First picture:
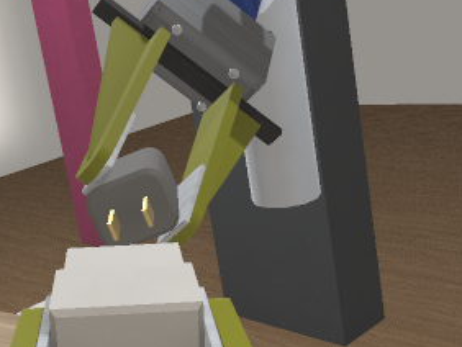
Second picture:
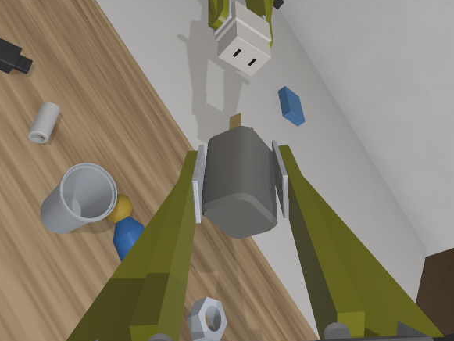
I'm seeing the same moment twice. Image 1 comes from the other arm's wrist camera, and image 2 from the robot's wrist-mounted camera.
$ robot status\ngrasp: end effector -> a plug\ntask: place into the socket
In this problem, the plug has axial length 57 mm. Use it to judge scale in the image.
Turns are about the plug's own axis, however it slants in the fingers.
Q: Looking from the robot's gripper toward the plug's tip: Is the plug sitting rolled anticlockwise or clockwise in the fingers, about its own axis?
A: Anticlockwise
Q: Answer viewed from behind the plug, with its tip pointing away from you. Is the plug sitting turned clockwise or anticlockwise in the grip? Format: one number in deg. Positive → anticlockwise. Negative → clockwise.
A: 30
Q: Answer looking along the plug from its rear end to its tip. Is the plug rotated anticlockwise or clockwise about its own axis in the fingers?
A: Anticlockwise
